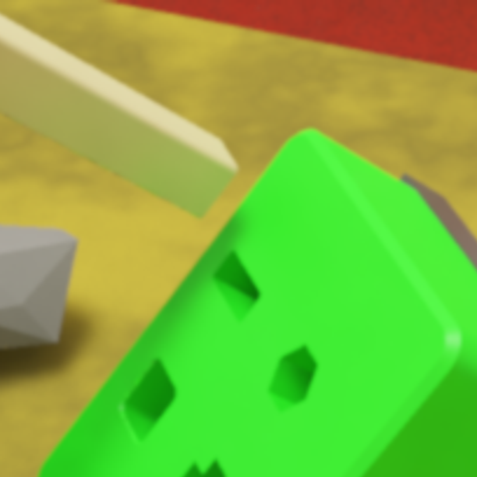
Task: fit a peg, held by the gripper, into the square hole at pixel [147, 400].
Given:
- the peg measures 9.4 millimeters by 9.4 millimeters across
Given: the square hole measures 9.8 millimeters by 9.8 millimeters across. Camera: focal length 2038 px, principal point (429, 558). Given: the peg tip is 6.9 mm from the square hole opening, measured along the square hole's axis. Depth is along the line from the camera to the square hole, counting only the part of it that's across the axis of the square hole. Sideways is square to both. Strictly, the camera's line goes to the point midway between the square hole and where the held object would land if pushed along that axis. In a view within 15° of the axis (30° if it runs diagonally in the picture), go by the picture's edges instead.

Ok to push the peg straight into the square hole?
Not yet. Move the peg 32 mm toward the bottom of the picture. Then guide it straight in.
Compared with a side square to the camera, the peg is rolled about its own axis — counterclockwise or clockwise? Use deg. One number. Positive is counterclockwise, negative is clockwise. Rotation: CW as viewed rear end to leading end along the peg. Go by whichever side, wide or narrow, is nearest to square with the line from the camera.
-17
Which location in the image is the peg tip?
(208, 178)
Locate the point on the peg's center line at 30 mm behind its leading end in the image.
(37, 84)
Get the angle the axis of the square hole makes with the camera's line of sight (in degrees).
57 deg
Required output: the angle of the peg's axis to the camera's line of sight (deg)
58 deg
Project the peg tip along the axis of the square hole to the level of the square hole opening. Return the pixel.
(245, 198)
